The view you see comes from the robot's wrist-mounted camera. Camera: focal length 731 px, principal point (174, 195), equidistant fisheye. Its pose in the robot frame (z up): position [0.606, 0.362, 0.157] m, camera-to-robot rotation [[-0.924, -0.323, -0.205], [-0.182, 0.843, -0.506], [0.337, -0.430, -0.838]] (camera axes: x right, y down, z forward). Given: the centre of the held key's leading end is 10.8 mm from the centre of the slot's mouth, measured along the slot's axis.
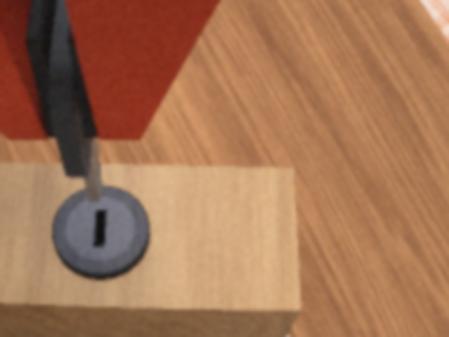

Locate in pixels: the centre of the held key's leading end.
(96, 189)
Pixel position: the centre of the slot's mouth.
(100, 228)
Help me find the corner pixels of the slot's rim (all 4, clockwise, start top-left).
(95, 209), (107, 209), (104, 247), (93, 246)
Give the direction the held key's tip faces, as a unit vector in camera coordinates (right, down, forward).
[-0.01, 0.46, 0.89]
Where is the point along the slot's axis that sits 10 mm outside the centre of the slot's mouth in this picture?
(95, 205)
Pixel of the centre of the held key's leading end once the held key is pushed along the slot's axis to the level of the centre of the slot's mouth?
(101, 215)
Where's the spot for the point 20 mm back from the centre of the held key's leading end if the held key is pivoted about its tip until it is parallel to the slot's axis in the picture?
(85, 132)
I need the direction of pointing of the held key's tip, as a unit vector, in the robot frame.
[-0.33, -0.06, -0.94]
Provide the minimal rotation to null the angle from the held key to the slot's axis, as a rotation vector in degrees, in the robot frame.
[0, 0, 0]
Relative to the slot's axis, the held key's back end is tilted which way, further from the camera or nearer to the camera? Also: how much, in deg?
0°
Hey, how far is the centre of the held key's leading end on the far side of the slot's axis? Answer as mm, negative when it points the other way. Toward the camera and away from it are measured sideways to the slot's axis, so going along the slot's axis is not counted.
+3
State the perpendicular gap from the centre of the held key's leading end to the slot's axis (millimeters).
3
